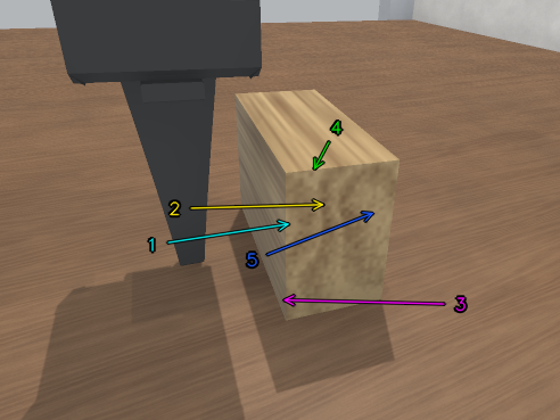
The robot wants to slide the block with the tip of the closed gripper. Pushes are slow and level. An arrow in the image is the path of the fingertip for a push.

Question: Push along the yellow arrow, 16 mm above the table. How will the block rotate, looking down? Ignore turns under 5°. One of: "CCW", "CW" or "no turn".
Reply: CW
